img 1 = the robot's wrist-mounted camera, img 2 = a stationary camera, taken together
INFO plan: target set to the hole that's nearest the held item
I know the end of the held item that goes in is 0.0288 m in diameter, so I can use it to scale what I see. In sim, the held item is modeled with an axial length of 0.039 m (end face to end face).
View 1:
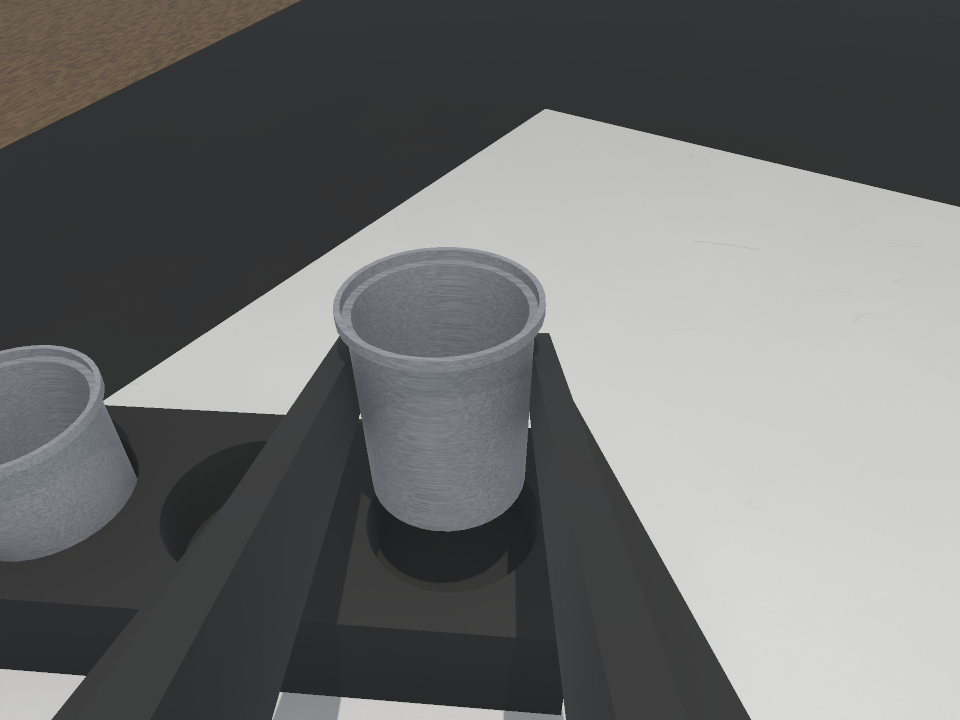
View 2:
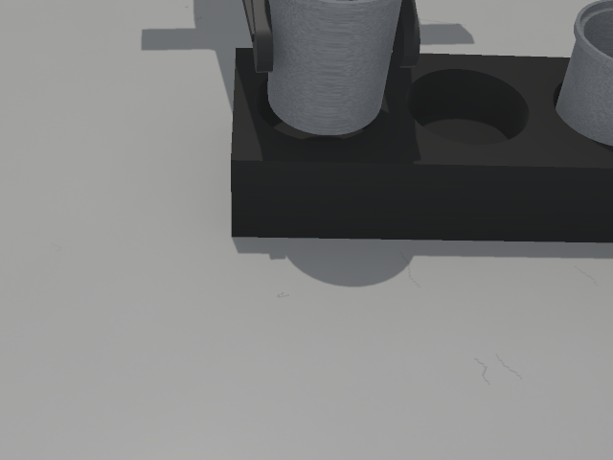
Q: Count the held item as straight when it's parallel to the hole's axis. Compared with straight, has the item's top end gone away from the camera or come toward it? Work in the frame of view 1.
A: Away
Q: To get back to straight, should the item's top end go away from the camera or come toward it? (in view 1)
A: Toward
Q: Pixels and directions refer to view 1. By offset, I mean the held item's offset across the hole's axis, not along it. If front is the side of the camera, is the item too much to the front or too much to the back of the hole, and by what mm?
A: Too much to the back, 6 mm.
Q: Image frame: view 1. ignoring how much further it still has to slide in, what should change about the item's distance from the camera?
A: make it closer
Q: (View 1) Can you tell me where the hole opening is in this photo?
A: x=453, y=515
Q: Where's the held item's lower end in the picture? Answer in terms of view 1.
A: x=449, y=471
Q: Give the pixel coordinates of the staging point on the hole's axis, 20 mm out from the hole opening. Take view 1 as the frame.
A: x=448, y=443
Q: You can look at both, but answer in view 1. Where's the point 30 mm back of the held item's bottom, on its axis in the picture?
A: x=442, y=343
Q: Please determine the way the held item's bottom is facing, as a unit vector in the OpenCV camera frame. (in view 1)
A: [0.01, 0.80, 0.60]
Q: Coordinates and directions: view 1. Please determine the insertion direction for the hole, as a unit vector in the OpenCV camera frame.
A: [0.01, 0.76, 0.65]
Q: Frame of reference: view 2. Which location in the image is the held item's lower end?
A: x=324, y=96
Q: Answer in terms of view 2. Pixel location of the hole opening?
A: x=317, y=101
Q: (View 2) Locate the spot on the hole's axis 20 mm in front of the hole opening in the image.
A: x=322, y=35
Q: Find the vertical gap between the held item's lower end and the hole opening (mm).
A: 6 mm
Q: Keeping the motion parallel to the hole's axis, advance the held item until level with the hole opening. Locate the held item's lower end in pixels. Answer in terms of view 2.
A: x=323, y=114
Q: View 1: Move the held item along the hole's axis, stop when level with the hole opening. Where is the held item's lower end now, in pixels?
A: x=450, y=491
